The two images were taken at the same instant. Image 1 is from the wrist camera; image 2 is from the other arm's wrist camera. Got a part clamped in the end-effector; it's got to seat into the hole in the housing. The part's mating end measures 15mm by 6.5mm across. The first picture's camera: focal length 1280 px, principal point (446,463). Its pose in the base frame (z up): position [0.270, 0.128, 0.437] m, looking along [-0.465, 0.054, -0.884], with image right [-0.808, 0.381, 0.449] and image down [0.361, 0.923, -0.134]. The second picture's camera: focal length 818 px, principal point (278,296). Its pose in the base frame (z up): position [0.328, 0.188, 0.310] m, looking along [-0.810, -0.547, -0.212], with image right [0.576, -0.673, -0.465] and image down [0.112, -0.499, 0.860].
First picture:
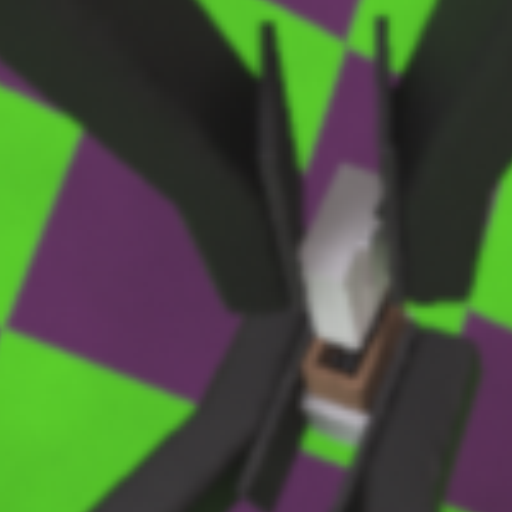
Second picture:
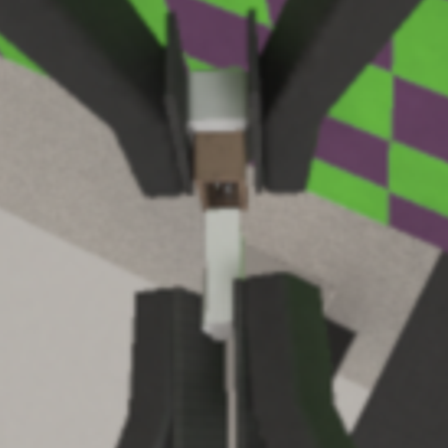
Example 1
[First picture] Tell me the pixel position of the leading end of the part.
(357,300)

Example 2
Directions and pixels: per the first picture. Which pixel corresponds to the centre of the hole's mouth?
(354,328)

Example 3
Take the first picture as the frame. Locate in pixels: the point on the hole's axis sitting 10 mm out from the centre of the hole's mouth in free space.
(348,298)

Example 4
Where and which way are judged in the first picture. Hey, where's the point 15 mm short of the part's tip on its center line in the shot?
(347,251)

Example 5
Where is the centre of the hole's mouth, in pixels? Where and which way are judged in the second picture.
(223,196)

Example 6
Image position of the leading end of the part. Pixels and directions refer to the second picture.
(225,221)

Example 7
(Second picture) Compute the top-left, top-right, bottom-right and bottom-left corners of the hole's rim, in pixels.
(202,182), (238,181), (241,209), (209,210)

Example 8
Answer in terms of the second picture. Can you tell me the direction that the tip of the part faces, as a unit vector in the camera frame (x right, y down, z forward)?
[-0.04, -0.97, 0.25]

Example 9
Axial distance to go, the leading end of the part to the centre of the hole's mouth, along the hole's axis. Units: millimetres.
5 mm

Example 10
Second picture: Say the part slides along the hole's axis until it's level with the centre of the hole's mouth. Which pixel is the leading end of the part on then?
(224,200)

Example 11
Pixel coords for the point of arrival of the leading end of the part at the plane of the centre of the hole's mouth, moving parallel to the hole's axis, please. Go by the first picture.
(360,314)

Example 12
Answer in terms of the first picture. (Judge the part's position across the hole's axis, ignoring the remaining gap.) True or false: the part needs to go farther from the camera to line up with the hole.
False

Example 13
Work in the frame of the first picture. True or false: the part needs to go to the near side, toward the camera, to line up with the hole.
True

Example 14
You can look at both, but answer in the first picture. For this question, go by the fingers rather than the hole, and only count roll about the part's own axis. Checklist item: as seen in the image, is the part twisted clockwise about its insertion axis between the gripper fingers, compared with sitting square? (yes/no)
Yes

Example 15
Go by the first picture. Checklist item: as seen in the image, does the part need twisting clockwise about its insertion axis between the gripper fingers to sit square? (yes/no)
No
